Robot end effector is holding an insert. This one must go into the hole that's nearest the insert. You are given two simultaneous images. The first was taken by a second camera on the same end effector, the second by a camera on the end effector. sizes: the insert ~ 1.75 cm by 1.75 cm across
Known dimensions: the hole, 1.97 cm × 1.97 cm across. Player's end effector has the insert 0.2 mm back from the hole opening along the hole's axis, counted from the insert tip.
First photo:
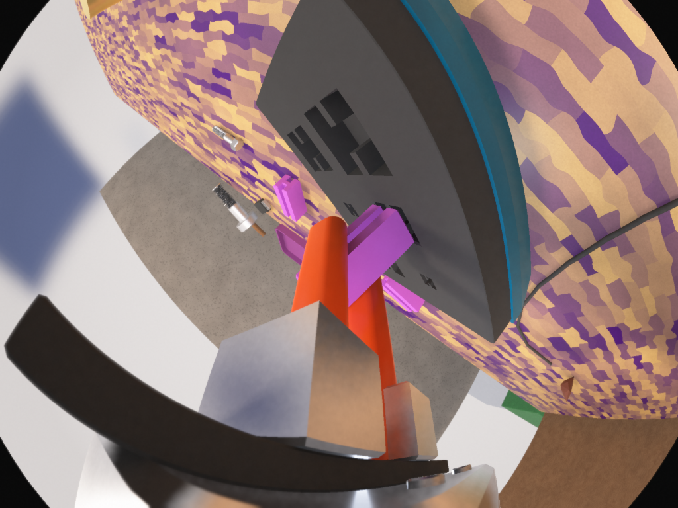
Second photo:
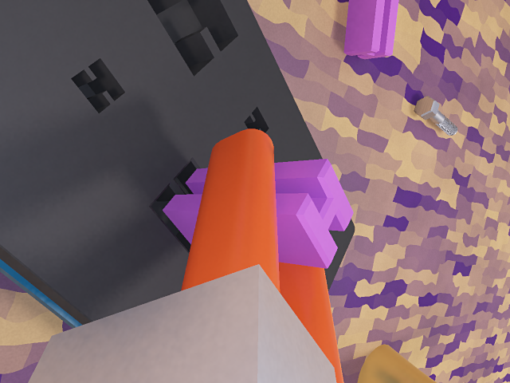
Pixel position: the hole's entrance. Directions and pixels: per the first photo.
(396, 223)
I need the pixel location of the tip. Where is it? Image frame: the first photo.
(394, 221)
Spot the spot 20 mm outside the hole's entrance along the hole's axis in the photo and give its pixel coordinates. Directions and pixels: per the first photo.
(363, 254)
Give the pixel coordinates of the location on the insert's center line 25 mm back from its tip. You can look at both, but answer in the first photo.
(353, 260)
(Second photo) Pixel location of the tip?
(194, 209)
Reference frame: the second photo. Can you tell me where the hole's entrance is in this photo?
(191, 206)
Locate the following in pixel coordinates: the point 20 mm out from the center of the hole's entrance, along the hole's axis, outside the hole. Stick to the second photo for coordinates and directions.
(239, 207)
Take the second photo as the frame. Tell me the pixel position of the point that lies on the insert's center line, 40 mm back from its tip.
(304, 212)
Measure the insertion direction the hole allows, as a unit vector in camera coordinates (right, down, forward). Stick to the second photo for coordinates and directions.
[-0.75, 0.02, 0.66]
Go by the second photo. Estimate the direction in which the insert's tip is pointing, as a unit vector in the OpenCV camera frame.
[-0.76, 0.01, 0.66]
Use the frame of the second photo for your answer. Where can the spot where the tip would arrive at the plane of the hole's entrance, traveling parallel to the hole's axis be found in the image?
(194, 209)
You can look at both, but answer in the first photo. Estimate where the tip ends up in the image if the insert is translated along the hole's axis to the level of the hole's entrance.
(394, 220)
